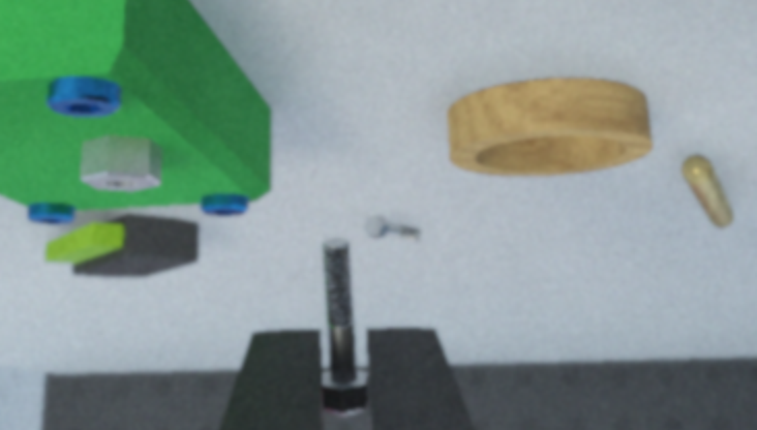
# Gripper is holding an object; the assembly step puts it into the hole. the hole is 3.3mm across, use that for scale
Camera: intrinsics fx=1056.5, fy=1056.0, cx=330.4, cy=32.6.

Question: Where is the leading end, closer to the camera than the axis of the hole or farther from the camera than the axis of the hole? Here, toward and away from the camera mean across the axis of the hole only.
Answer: Closer

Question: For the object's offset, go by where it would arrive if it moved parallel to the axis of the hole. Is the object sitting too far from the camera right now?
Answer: No

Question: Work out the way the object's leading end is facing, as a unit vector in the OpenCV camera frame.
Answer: [-0.06, -0.99, -0.10]

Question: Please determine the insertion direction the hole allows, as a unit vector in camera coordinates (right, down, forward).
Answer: [-0.02, -0.94, 0.35]

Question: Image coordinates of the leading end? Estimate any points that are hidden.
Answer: (335, 241)

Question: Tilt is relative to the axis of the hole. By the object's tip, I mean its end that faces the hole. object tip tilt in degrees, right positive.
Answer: -4.9

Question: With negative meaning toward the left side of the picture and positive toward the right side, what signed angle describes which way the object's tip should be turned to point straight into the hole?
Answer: +4.9°

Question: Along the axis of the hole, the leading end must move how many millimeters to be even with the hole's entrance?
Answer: 8 mm

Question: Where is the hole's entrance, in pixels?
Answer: (120, 183)

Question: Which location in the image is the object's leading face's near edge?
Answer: (337, 246)

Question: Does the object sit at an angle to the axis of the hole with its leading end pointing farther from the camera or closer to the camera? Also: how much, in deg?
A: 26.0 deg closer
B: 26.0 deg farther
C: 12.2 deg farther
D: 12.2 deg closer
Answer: A

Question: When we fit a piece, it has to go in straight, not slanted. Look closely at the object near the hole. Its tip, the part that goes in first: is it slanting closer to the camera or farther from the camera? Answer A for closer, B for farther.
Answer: A

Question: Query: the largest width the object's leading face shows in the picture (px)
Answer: 29 px

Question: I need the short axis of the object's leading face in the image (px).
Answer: 9 px

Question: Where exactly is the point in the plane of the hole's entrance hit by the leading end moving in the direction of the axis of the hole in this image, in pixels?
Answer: (334, 165)

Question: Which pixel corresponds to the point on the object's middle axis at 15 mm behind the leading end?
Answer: (344, 382)

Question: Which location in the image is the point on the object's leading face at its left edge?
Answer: (321, 243)
